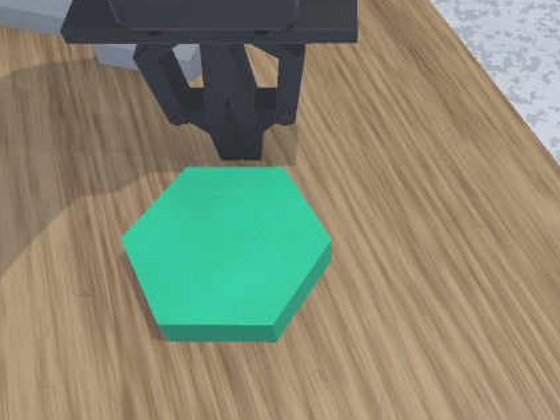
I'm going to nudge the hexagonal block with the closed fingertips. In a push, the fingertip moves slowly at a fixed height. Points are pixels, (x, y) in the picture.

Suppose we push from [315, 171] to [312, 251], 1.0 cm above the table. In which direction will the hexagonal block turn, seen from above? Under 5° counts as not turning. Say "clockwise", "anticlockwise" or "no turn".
clockwise

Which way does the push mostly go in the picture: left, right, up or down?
down
